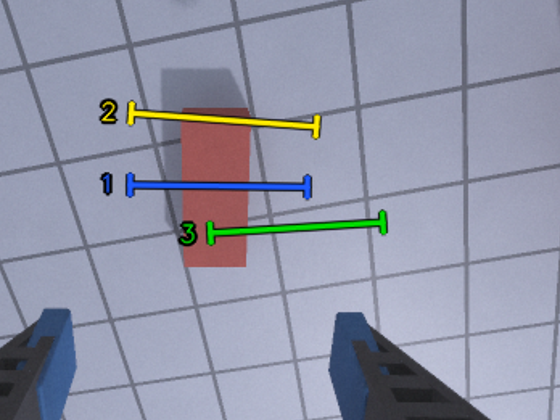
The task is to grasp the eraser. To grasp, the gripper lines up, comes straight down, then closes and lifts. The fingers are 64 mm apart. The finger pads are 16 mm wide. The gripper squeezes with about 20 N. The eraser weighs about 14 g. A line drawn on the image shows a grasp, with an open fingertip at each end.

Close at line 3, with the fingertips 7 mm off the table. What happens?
A finger hits the eraser on the way in.
